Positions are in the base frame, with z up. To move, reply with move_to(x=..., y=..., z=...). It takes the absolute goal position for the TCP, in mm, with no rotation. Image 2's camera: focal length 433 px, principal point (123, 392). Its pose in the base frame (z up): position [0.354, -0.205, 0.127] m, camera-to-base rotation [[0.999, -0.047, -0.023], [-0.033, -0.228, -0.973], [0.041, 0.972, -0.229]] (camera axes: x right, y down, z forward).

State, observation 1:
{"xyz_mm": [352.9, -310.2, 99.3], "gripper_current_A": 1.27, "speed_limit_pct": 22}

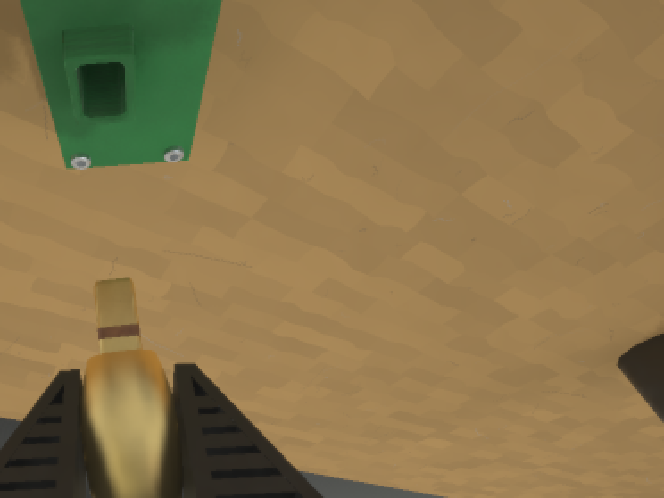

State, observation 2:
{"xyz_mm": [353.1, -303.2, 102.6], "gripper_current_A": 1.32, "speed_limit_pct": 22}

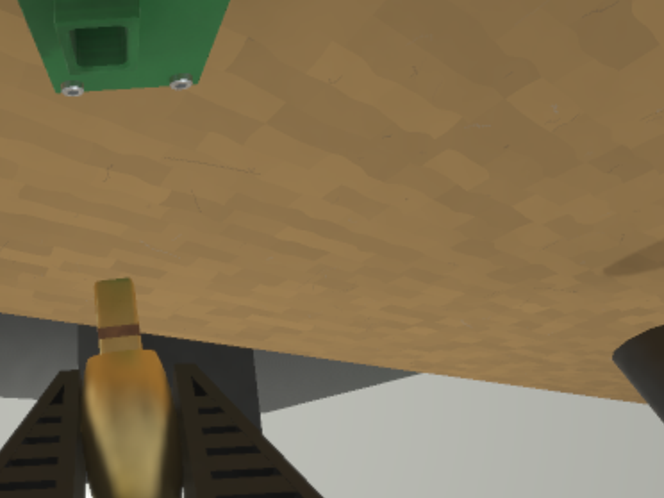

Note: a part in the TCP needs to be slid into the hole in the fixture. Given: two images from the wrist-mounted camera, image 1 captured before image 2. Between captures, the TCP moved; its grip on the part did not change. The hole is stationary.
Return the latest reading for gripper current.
1.32 A
